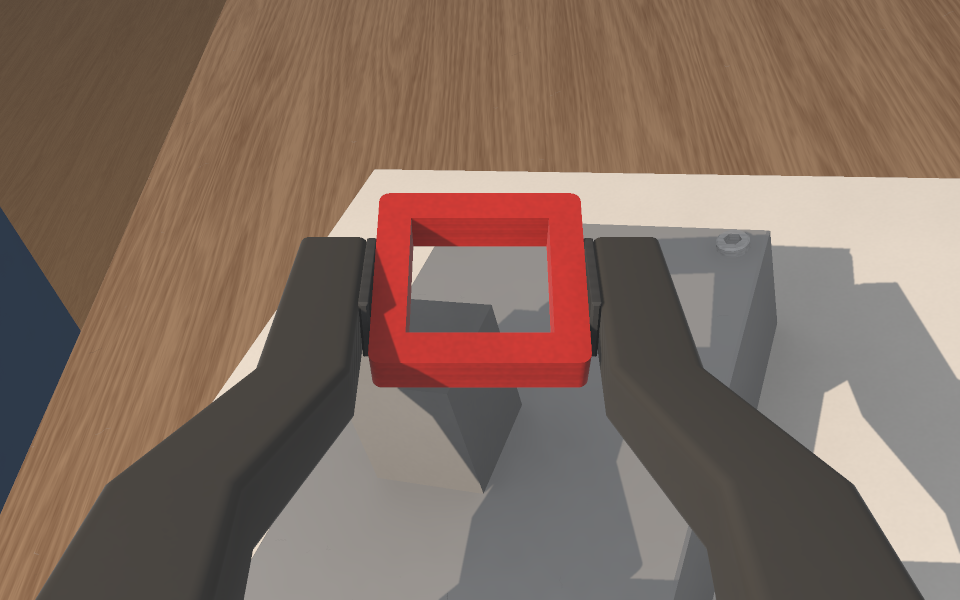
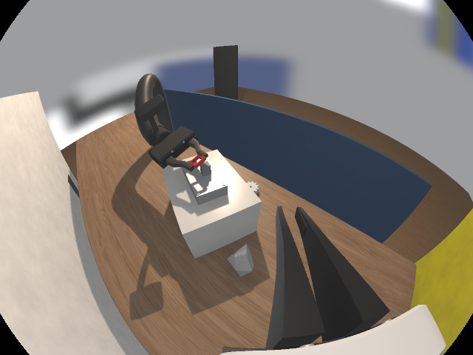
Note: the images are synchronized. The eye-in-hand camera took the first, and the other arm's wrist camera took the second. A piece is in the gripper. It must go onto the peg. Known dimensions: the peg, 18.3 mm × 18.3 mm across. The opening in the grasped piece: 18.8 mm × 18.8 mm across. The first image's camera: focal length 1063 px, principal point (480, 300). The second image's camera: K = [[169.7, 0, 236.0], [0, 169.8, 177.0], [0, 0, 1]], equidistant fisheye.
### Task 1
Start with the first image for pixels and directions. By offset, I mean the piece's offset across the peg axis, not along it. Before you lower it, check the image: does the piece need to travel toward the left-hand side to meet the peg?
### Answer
Yes

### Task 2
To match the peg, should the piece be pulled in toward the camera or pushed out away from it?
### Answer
Pushed out

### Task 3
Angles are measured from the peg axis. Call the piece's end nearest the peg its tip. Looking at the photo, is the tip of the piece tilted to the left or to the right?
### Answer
To the left.

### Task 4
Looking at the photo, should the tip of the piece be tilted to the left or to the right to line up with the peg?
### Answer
To the right.

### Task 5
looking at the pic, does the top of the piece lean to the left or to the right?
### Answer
right

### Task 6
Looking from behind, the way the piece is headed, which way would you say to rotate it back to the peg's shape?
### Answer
Clockwise.

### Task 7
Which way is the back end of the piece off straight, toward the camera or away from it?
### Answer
Toward the camera, by 16.9°.

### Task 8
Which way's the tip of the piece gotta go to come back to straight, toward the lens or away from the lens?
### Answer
Toward
